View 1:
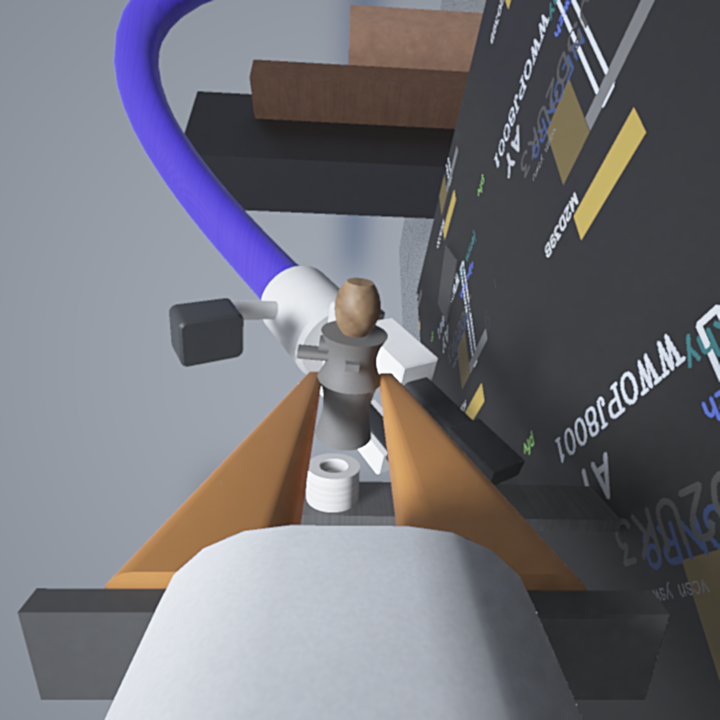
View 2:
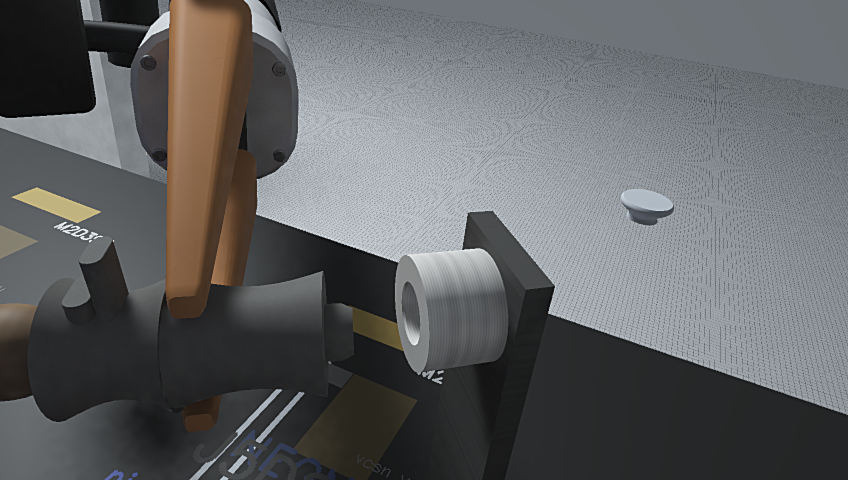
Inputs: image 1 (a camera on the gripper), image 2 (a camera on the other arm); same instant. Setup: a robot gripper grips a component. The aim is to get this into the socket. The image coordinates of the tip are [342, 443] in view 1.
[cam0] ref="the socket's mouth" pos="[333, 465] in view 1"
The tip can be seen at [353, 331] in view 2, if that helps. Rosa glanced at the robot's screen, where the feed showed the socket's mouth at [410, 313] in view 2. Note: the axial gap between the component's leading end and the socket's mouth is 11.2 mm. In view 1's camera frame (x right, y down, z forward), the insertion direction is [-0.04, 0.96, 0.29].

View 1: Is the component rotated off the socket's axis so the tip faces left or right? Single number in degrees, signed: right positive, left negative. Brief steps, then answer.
Tip at [342, 443]
50 mm back along its center line: [354, 337]
If it were straight, that would be at [346, 330]
The difference has a component of 7.7 px right
At about 2.54 px/mm, that's 7.7 / 2.54 = 3.0 mm
Its back end leans asin(3.0 / 50) = 3° that way, so its tip points left
Answer: -3

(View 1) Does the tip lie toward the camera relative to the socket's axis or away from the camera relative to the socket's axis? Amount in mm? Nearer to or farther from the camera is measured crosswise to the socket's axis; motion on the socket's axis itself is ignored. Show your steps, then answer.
View 1: tip at [342, 443], socket at [333, 465]
View 2: tip at [353, 331], socket at [410, 313]
Let g be the gap along the axis, d the offset away from view 1's camera, and s the offset to the right in view 1
s ≈ 3.5 mm
In view 1 it looks 9.4 mm out along the axis: 0.88 g + 0.48 d = 9.4
In view 2 it looks 11.6 mm out along the axis: 0.96 g - 0.2 d + 0.17 s = 11.6
Solving: g = 11.2 mm, d = -1.0 mm
Answer: 1.0 mm toward

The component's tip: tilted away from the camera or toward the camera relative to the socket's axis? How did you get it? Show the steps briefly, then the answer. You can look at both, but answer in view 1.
Tip at [342, 443]
50 mm back along its center line: [354, 337]
If it were straight, that would be at [346, 330]
The difference has a component of 5.1 px toward the camera
At about 0.6 px/mm, that's 5.1 / 0.6 = 8.5 mm
Its back end leans asin(8.5 / 50) = 10° that way, so its tip points away from the camera
Answer: away

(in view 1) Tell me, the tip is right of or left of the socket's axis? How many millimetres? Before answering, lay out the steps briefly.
Tip at [342, 443], socket at [333, 465]
Gap along the axis ≈ 11.2 mm
Pushed straight in, it lands at [341, 466]
Its miss has a component of 7.9 px right
Scale that way ≈ 2.28 px/mm
Offset = 7.9 / 2.28 = 3.5 mm
Answer: 3.5 mm right
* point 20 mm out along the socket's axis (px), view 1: [334, 423]
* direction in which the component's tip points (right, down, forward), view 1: [-0.11, 0.89, 0.44]
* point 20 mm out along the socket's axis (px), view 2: [308, 325]
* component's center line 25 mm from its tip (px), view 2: [221, 339]
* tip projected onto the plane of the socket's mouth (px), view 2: [407, 324]

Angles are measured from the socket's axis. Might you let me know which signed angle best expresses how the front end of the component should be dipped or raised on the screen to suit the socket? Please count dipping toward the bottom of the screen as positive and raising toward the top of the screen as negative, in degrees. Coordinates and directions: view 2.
-4°

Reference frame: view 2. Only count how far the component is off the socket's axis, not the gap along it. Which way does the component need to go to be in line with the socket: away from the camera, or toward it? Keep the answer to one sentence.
It needs to go toward the camera.

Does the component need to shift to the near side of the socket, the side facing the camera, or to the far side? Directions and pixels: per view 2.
near
